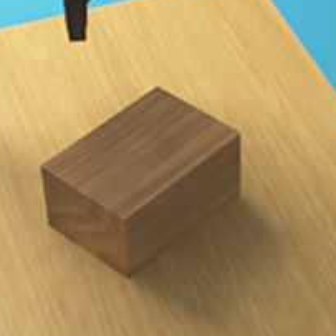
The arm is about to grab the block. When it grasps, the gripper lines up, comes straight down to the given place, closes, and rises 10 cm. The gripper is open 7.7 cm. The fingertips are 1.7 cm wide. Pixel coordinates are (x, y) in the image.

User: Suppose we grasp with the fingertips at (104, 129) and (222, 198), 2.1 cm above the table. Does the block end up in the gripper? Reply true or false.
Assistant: true
